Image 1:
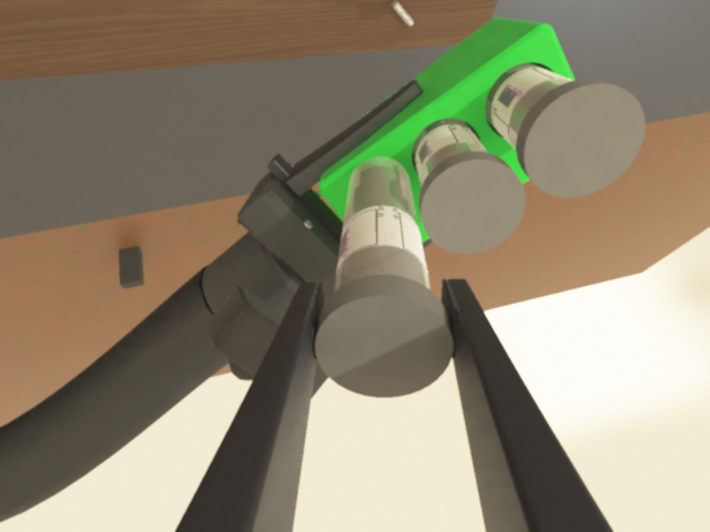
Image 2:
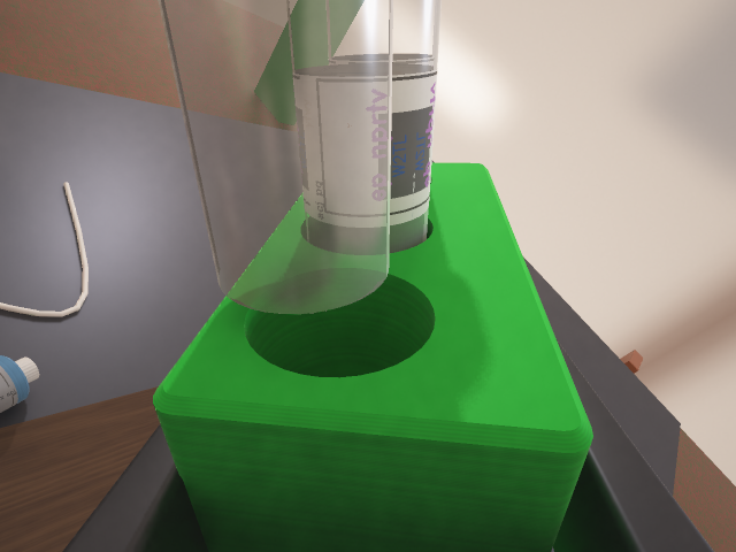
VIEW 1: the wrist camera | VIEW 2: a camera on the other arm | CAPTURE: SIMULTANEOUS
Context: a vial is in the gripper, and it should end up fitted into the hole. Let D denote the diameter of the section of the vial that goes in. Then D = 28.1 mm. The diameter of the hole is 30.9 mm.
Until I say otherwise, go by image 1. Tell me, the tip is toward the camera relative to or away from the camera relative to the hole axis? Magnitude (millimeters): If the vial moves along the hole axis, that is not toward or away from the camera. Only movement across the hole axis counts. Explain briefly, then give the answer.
Image 1: tip at [379, 186], hole at [379, 197]
Image 2: tip at [305, 271], hole at [339, 312]
Let g be the gap along the axis, d the offset away from image 1's camera, and s the offset to the right in image 1
s ≈ 0.0 mm
In image 1 it looks -5.2 mm out along the axis: 0.38 g + 0.92 d = -5.2
In image 2 it looks 7.1 mm out along the axis: 0.83 g - 0.39 d + 0.4 s = 7.1
Solving: g = 4.9 mm, d = -7.7 mm
Answer: Toward, 7.7 mm
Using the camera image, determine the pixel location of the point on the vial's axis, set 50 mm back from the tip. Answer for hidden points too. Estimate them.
[380, 236]
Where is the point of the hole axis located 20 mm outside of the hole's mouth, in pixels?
[379, 214]
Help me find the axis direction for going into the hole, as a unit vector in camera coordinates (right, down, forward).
[0.06, -0.54, 0.84]
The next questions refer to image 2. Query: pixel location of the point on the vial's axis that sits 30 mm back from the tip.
[286, 74]
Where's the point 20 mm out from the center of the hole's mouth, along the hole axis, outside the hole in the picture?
[333, 194]
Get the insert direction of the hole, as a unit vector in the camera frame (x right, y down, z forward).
[0.02, 0.86, 0.51]
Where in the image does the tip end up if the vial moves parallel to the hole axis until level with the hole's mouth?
[307, 296]
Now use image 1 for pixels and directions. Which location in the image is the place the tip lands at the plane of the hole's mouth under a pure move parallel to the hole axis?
[379, 182]
